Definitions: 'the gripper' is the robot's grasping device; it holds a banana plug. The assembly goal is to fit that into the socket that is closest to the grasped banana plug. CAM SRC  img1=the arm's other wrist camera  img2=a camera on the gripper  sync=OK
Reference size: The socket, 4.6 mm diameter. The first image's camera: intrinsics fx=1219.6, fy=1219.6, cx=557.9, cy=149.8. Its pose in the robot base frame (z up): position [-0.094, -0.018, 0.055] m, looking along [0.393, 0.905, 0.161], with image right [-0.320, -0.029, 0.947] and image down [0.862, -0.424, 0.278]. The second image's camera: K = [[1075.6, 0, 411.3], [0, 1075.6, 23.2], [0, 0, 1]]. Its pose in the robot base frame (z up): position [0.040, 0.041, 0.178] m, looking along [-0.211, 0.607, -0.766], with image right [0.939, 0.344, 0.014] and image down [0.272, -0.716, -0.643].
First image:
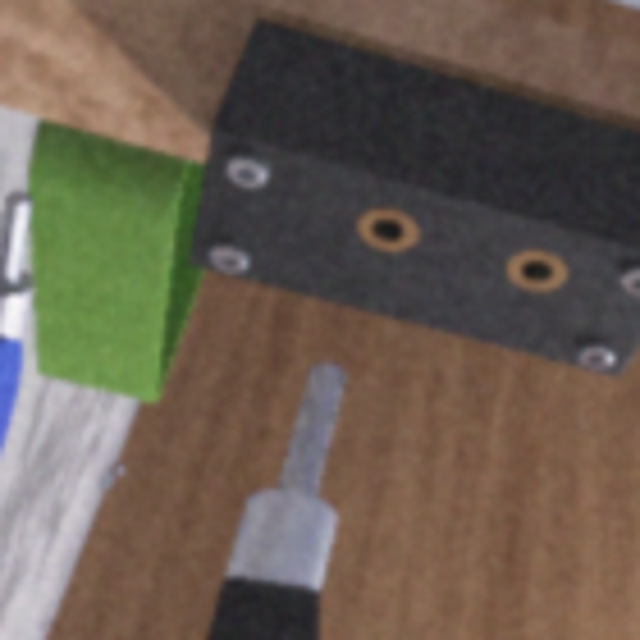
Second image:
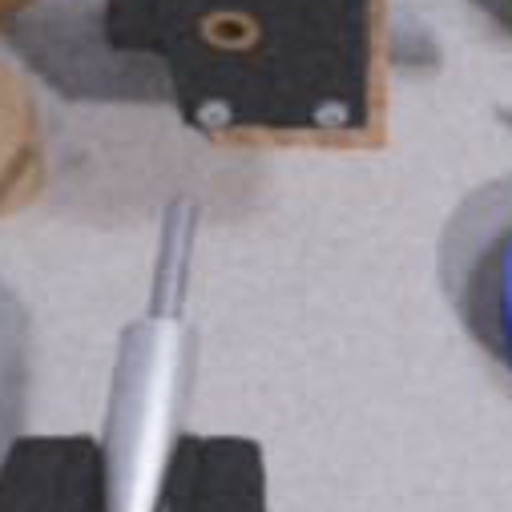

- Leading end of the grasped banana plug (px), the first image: (329, 369)
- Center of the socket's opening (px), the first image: (388, 230)
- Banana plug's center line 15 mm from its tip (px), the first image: (298, 487)
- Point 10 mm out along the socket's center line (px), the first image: (373, 289)
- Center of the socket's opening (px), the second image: (229, 30)
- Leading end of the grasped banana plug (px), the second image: (183, 199)
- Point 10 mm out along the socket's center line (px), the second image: (221, 88)
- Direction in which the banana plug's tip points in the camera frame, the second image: [0.00, -0.77, 0.64]
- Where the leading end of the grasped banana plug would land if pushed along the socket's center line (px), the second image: (208, 43)
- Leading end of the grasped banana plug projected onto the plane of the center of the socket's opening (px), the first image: (371, 207)

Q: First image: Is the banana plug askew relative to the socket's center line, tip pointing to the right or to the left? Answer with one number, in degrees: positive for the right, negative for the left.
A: 0.0

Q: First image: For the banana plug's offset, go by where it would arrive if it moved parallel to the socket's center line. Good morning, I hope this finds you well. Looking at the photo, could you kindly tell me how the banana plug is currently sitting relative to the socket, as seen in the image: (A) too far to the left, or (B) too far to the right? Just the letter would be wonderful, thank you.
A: A

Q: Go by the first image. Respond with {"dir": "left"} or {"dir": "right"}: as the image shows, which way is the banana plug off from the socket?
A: {"dir": "left"}

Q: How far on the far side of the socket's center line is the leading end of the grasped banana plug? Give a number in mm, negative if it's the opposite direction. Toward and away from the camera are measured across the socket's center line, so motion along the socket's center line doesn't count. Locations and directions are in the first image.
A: -3

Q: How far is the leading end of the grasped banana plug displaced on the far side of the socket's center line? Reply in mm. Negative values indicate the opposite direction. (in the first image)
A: -3
